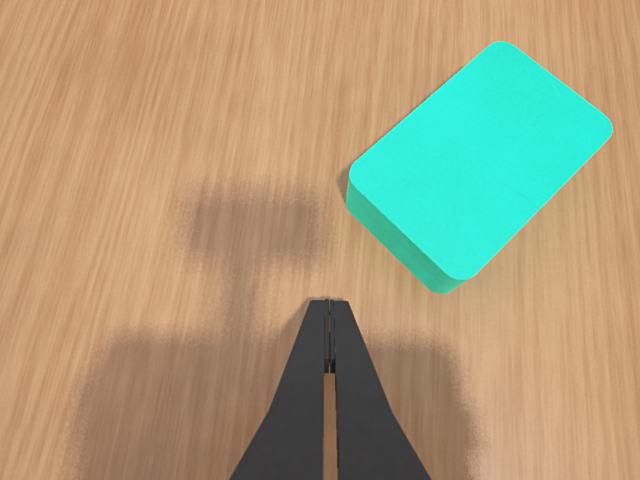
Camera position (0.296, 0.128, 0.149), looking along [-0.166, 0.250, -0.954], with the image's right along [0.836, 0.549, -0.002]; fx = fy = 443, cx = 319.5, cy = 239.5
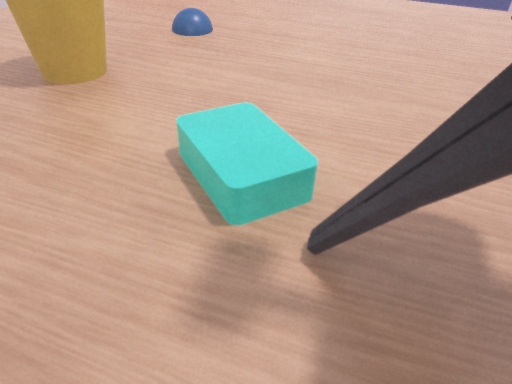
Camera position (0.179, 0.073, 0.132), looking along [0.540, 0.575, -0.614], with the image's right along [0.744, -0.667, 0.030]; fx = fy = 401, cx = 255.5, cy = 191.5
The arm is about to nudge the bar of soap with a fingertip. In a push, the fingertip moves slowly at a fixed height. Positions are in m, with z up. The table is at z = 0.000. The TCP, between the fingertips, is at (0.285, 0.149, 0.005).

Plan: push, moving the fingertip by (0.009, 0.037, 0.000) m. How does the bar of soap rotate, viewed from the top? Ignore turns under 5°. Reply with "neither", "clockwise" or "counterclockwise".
neither

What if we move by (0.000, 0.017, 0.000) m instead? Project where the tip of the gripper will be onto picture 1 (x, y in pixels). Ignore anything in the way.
(357, 262)
